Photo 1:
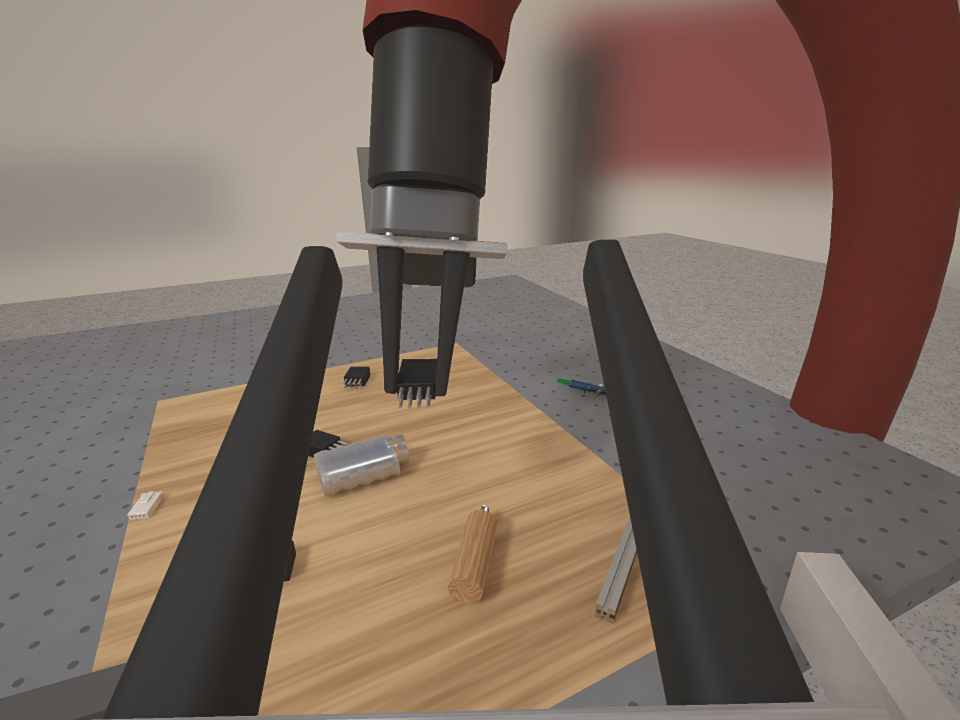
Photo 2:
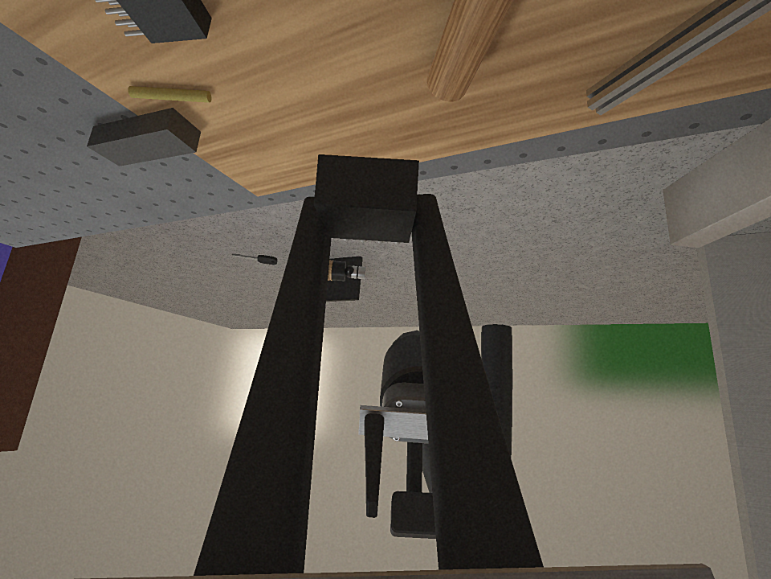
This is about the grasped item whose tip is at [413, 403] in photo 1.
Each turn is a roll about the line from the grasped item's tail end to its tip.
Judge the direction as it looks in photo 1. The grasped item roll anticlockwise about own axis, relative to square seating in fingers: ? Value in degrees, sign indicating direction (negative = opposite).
5
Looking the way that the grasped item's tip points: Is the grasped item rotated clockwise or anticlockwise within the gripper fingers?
Clockwise
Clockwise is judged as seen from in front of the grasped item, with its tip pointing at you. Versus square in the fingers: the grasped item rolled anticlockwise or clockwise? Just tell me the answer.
Anticlockwise
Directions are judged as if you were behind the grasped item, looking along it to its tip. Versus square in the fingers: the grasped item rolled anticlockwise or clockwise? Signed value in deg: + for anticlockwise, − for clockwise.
-5
